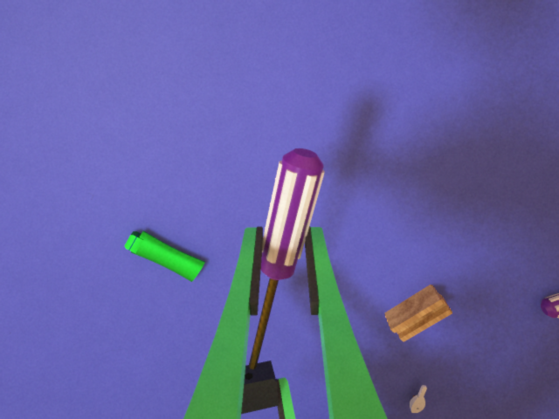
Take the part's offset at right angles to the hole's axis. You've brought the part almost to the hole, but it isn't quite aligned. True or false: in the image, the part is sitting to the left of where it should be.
False

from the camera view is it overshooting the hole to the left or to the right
to the right

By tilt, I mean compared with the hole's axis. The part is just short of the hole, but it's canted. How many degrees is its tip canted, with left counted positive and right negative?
+13°

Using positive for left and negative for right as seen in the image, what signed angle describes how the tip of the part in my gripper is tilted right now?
13°

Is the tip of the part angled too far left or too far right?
Too far left

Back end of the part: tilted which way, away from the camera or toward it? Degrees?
Toward the camera, 10°

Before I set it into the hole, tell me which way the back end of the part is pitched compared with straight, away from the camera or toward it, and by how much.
Toward the camera by 10°

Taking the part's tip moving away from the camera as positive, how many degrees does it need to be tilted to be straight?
-10°
